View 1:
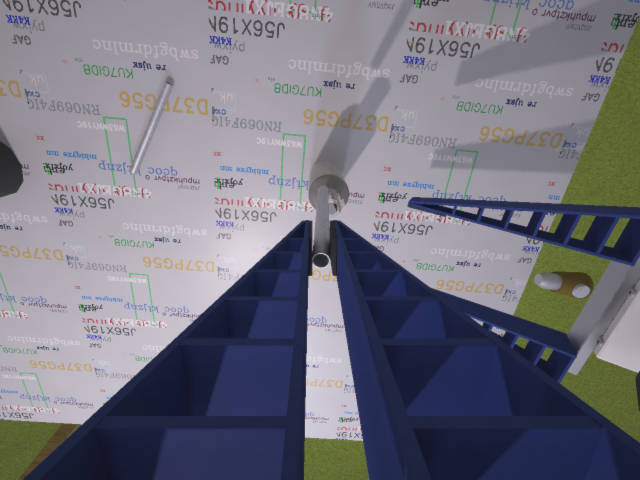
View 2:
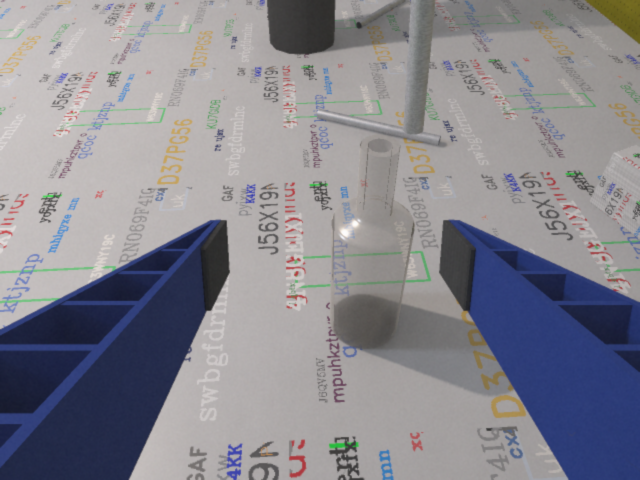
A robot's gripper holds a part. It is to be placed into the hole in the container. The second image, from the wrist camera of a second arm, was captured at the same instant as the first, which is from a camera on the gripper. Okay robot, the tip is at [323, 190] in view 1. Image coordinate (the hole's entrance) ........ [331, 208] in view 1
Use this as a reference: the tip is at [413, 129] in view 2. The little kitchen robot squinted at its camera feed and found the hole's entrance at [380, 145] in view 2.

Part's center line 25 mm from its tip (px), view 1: [322, 202]
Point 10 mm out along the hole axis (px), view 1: [332, 213]
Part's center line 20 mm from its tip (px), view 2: [417, 77]
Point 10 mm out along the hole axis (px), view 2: [382, 121]
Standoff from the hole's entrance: 1 mm
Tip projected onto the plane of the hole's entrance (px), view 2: [412, 132]
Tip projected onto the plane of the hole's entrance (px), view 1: [323, 189]
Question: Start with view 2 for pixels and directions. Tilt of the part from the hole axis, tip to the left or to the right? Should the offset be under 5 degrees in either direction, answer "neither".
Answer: neither
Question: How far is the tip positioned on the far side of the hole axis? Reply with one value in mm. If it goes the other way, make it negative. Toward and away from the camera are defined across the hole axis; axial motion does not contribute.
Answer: +10
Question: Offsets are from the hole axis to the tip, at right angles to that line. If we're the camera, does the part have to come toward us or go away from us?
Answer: toward us
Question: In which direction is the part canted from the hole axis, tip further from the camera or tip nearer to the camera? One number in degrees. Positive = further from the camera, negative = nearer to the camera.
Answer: -1
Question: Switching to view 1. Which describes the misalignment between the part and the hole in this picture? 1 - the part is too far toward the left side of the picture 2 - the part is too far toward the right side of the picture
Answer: 1
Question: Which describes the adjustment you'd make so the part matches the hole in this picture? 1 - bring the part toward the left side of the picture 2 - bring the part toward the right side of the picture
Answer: 2
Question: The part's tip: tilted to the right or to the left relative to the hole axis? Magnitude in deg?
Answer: 3 degrees right
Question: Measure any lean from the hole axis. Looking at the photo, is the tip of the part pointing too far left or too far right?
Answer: It's pointing too far right.
